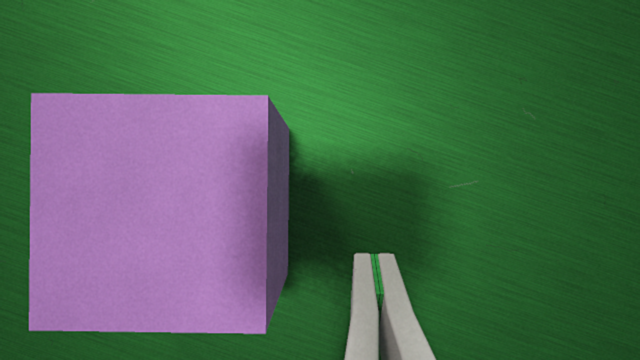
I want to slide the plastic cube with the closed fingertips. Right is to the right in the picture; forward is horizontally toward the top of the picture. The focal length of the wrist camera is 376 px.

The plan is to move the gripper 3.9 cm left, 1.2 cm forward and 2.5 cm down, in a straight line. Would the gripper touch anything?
Yes

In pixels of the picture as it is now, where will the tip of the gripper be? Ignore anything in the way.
(263, 230)

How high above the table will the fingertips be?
-1.0 cm

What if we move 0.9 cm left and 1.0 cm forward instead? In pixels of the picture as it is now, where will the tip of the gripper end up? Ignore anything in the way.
(343, 246)

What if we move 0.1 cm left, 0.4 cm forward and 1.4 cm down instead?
(364, 254)
